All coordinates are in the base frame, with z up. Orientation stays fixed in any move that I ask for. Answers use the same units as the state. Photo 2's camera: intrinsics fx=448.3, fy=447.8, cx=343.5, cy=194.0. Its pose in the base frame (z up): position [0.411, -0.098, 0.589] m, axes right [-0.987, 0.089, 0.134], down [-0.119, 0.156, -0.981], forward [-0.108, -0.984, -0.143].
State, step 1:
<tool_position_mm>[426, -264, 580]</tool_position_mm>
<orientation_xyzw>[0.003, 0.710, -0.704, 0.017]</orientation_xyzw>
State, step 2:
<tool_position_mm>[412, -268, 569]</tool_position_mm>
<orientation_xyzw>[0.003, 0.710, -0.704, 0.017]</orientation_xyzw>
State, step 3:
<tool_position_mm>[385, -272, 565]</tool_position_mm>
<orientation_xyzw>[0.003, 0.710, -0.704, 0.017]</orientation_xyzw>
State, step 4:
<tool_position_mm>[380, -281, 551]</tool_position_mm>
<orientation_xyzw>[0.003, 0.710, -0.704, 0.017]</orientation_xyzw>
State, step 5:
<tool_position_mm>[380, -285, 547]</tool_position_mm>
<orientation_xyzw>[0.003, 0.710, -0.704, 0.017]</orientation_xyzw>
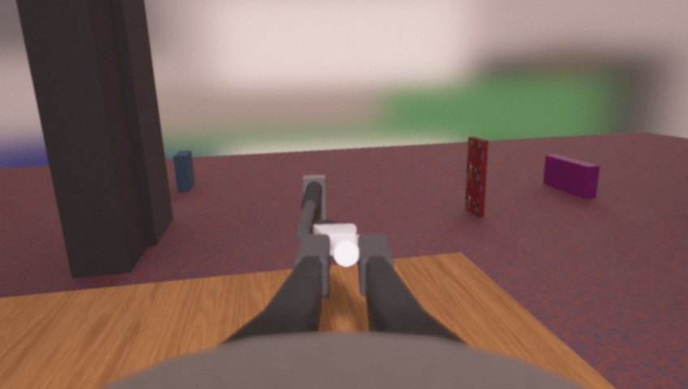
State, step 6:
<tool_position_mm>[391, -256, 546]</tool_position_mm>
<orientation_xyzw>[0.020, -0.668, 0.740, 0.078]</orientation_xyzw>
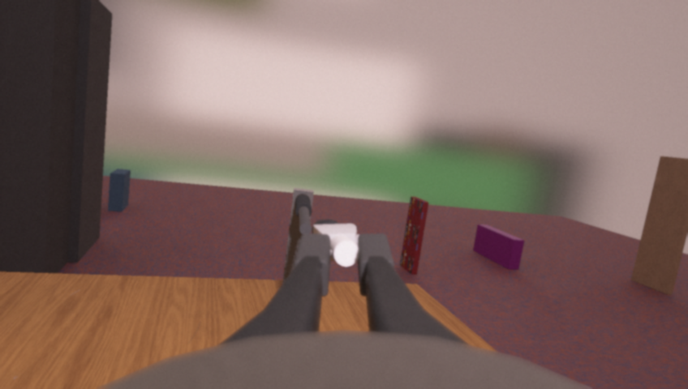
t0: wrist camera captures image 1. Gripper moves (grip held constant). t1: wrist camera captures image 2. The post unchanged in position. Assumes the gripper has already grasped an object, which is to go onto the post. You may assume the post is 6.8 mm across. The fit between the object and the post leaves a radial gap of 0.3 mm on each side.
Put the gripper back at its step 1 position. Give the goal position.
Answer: [426, -264, 580]
